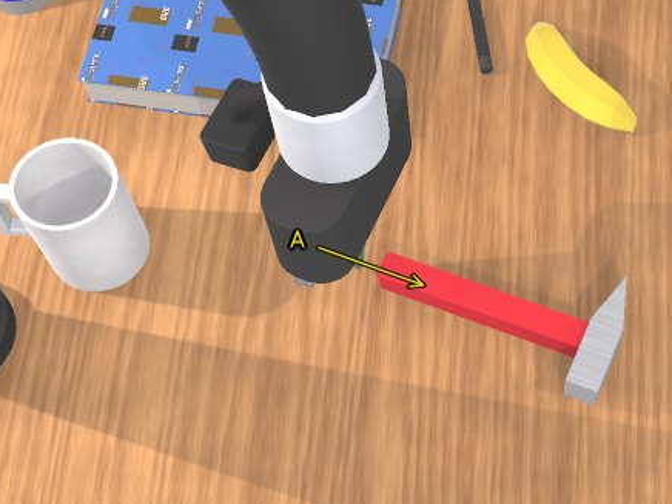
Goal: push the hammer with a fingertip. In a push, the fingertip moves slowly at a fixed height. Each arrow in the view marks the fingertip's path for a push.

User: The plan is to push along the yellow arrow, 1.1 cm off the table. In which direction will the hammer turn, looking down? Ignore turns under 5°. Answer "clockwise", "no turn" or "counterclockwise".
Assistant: no turn

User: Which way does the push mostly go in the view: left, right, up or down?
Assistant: right

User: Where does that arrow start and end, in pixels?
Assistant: From (318, 247) to (422, 284)
